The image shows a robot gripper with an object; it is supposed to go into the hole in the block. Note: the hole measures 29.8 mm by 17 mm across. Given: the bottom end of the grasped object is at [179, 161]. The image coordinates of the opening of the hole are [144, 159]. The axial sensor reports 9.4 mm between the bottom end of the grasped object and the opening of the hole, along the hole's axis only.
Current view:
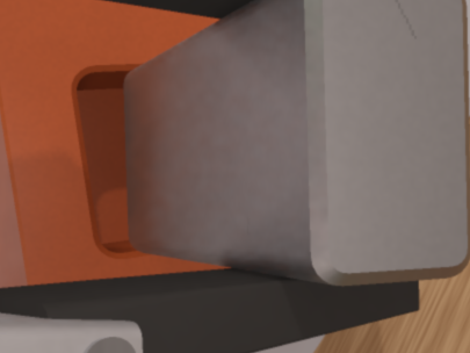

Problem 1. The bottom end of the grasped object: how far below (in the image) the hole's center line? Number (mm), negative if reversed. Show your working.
Leading end at [179, 161], hole at [144, 159]
Gap along the axis ≈ 9.4 mm
Pushed straight in, it lands at [163, 163]
Its miss has a component of 3.1 px down in the image
Scale that way ≈ 5.99 px/mm
Offset = 3.1 / 5.99 = 0.5 mm
So: 0.5
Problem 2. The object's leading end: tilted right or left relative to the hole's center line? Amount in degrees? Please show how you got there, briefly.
Leading end at [179, 161]
50 mm back along its center line: [284, 143]
If it were straight, that would be at [299, 144]
The difference has a component of 14.9 px left
At about 8.21 px/mm, that's 14.9 / 8.21 = 1.8 mm
Its rear end leans asin(1.8 / 50) = 2° that way, so its leading end points right
So: Right, 2°
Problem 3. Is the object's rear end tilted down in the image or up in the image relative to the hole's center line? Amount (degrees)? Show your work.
Leading end at [179, 161]
50 mm back along its center line: [284, 143]
If it were straight, that would be at [299, 144]
The difference has a component of 0.7 px up in the image
At about 8.47 px/mm, that's 0.7 / 8.47 = 0.1 mm
Its rear end leans asin(0.1 / 50) = 0° that way
So: 0°
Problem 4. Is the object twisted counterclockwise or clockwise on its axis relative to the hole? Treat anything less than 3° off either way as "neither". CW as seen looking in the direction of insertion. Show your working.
Across its leading end, its midline runs from [176, 78] to [181, 244]
Matched to the hole, that would run from [167, 78] to [191, 243]
So it's rolled about 6° clockwise
So: Clockwise
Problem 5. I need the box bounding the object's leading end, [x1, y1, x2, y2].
[130, 75, 225, 246]
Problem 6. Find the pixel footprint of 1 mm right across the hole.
6.4
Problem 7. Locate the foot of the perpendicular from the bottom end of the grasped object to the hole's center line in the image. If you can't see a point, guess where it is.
[159, 157]
